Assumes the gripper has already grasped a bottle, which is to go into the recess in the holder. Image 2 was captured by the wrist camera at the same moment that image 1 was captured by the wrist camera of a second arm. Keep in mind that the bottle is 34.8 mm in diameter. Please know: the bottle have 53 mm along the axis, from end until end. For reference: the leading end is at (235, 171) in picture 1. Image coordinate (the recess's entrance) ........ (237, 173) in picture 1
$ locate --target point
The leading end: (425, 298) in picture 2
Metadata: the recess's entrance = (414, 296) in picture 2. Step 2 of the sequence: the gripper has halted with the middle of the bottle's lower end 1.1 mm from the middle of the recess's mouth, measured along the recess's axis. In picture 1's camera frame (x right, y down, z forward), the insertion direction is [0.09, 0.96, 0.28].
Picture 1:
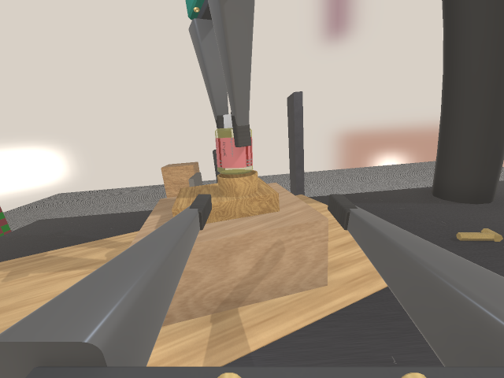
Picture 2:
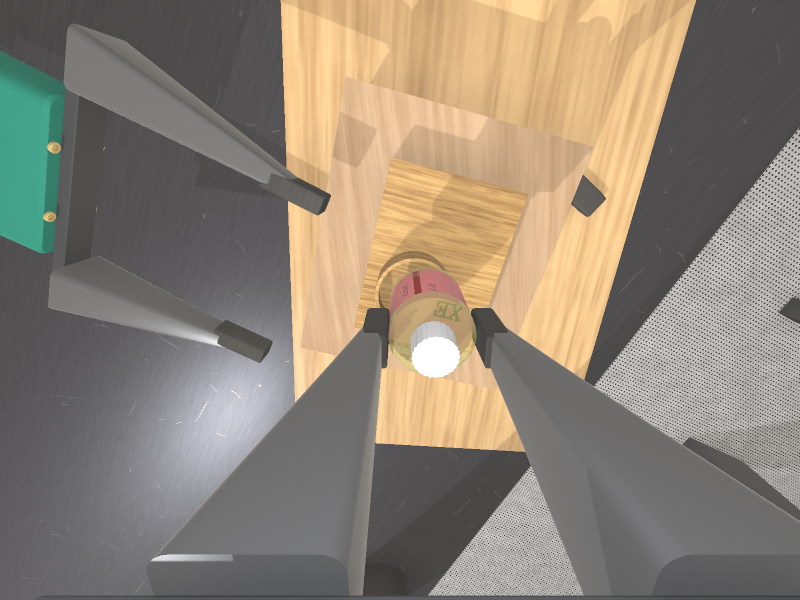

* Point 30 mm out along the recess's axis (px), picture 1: (234, 142)
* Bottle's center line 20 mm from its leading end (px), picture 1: (234, 151)
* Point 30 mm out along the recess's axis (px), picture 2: (416, 320)
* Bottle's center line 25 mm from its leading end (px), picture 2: (429, 321)
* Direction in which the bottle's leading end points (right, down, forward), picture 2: [0.00, -0.40, 0.91]
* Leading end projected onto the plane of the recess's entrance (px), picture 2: (425, 297)
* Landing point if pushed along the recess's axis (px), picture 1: (235, 172)
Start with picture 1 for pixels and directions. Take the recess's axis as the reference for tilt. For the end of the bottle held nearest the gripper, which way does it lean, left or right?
right
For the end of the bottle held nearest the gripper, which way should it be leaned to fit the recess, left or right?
left
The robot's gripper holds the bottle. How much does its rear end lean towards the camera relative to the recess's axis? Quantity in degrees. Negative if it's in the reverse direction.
-1.4
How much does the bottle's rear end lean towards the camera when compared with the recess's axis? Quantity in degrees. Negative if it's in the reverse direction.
-1.4
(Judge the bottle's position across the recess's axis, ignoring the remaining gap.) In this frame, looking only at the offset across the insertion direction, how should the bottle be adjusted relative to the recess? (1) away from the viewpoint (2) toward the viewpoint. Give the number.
2
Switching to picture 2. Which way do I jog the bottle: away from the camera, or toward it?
toward
